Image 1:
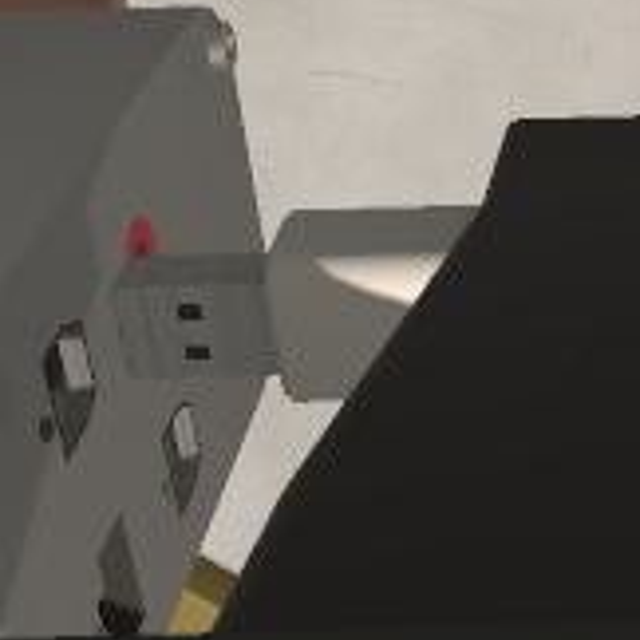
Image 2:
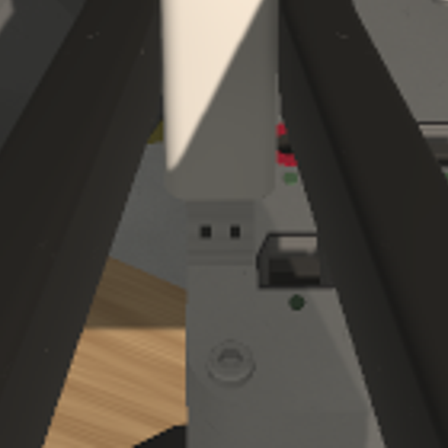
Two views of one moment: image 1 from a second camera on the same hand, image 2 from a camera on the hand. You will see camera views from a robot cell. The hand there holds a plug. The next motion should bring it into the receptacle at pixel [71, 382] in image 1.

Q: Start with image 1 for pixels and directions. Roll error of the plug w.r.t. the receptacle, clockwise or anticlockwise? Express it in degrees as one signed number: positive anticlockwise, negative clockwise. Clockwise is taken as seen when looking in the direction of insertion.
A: 0

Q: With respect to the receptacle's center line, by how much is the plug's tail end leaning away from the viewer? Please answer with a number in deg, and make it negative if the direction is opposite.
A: 0

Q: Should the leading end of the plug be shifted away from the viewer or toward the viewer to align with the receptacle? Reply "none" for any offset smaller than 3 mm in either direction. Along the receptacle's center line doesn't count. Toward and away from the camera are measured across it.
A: Away

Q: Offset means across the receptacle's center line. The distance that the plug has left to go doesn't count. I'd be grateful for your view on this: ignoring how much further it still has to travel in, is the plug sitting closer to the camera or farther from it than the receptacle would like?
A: closer
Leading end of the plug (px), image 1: [132, 310]
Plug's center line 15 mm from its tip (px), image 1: [326, 304]
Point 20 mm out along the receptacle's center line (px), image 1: [313, 375]
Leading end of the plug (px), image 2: [221, 243]
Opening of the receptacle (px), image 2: [294, 260]
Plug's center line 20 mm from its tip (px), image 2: [220, 117]
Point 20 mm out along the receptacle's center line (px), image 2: [297, 141]
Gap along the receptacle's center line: 8.2 mm
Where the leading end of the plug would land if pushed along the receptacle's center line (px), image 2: [221, 291]
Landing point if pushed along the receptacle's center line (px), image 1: [26, 313]
